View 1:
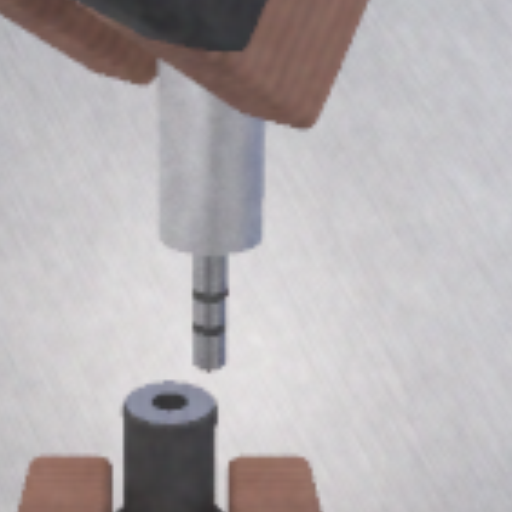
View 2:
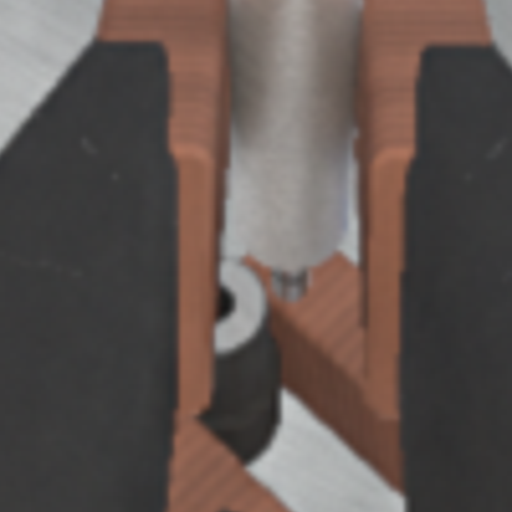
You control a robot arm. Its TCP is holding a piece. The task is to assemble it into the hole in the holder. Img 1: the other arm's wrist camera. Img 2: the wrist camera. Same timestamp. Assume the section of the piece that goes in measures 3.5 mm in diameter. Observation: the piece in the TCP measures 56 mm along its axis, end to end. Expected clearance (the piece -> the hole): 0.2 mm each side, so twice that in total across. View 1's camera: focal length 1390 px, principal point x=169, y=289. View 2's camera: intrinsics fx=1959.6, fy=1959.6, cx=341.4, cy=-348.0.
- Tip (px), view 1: x=209, y=366
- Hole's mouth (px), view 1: x=169, y=402
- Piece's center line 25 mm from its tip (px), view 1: x=211, y=125
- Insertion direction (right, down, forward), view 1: [0.00, 0.92, 0.40]
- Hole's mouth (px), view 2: x=215, y=303
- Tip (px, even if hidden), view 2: x=290, y=286
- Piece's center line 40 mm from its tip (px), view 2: x=293, y=61
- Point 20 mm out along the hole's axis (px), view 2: x=211, y=206
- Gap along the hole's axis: 7.3 mm
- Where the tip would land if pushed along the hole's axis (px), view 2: x=289, y=319
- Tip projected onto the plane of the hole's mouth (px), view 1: x=208, y=430
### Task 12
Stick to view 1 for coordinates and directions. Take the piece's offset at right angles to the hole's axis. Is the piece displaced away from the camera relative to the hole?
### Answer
No
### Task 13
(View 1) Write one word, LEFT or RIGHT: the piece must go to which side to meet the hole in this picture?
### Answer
LEFT
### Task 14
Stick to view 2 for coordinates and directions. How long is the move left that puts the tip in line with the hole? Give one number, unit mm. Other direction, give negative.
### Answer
7.1
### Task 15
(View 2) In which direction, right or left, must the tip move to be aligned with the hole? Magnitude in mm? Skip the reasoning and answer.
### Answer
Left, 7.1 mm
